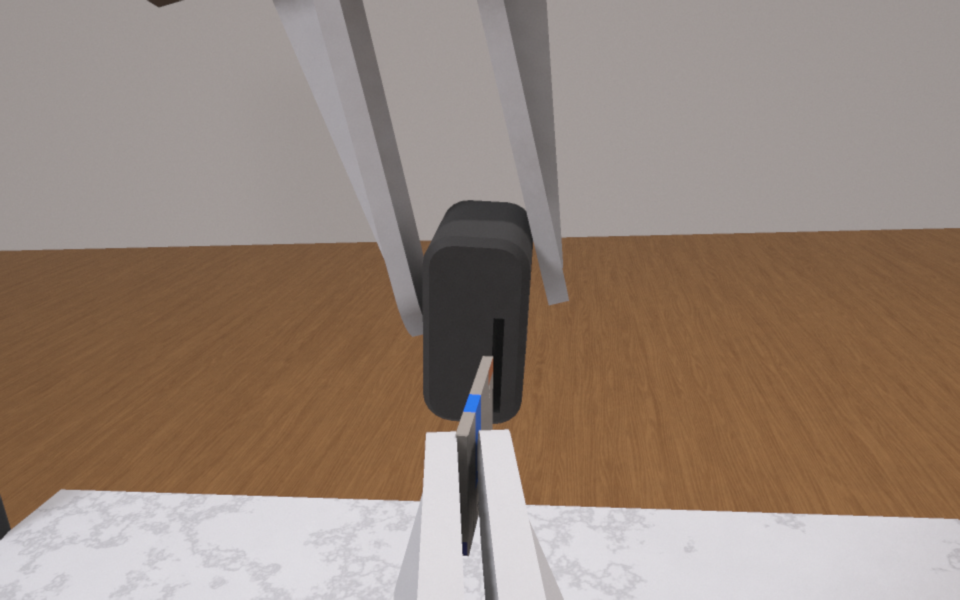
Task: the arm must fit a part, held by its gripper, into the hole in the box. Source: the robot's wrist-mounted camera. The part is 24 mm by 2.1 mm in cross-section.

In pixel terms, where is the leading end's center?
[487, 408]
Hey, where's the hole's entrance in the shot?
[496, 367]
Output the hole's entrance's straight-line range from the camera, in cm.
15.7 cm
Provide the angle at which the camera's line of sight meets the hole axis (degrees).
29°
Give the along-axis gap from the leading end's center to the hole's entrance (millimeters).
12.9 mm
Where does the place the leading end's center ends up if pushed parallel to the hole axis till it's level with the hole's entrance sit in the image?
[492, 377]
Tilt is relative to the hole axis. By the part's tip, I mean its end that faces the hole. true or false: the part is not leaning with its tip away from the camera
false
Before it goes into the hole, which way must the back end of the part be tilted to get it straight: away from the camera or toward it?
The back end must be tilted 4° away from the camera.
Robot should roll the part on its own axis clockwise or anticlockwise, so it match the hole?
clockwise
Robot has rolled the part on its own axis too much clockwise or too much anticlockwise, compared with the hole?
anticlockwise
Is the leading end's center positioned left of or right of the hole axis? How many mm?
Left, 0.5 mm
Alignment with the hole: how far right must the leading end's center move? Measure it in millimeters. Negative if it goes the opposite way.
+0.5
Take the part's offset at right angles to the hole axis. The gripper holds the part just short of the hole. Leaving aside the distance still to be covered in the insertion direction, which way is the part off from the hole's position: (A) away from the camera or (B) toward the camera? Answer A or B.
A
